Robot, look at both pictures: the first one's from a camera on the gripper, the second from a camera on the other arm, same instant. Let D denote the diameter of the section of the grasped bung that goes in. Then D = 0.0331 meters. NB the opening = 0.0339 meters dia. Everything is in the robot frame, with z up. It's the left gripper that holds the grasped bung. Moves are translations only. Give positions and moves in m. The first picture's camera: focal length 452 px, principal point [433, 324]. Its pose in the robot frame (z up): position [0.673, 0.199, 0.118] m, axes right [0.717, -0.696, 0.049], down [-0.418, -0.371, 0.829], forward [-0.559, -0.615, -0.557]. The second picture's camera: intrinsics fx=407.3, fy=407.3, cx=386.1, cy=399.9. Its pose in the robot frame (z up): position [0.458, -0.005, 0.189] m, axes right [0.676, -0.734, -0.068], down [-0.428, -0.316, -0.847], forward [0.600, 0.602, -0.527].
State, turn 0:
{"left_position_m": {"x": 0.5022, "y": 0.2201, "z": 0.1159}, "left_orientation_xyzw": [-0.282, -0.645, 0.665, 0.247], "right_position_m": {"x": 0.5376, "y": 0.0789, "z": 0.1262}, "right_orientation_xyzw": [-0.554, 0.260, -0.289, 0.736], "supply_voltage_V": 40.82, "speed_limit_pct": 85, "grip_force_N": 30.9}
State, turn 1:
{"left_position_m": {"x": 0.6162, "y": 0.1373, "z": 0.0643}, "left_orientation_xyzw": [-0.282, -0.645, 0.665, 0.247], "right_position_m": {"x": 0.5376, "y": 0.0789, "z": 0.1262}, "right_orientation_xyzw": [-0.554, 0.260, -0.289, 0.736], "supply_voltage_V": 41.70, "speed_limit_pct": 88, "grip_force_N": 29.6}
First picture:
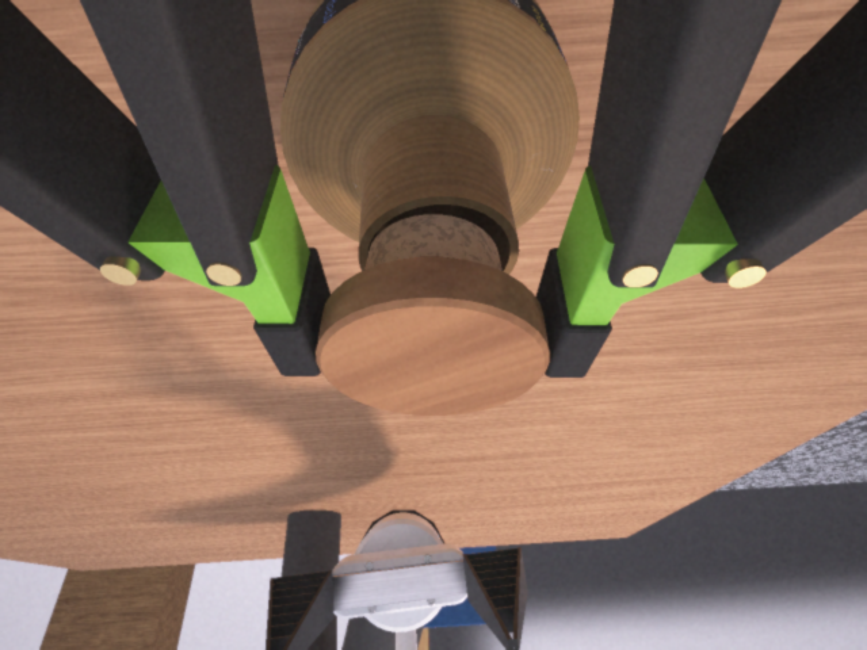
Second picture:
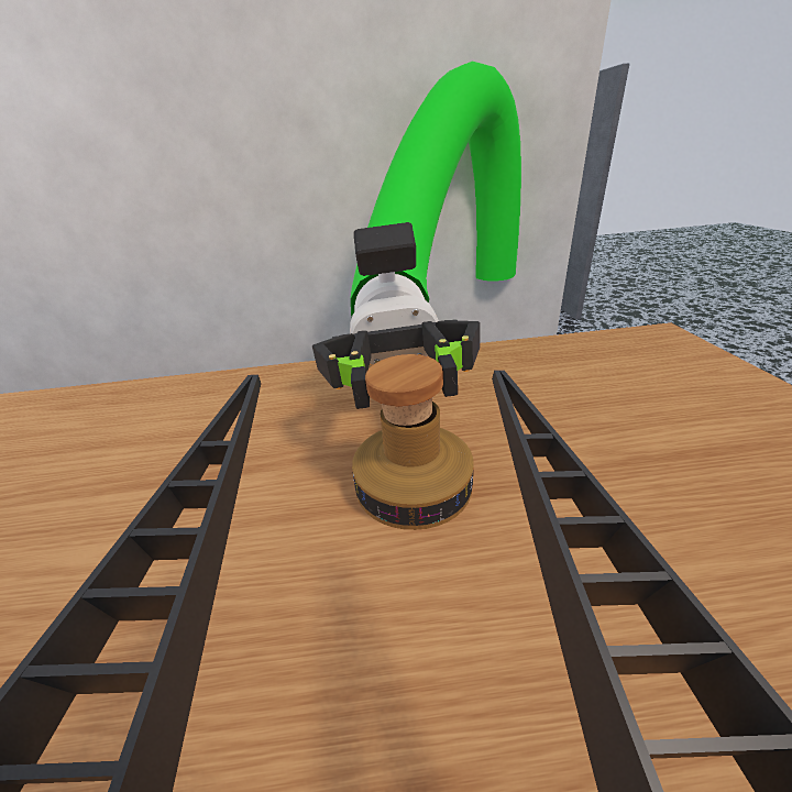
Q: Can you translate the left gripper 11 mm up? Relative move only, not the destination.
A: {"x": 0.0000, "y": 0.0000, "z": 0.0110}

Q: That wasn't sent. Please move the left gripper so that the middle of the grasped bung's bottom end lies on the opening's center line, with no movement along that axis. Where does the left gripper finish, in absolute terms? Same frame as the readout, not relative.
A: {"x": 0.6174, "y": 0.1366, "z": 0.0643}
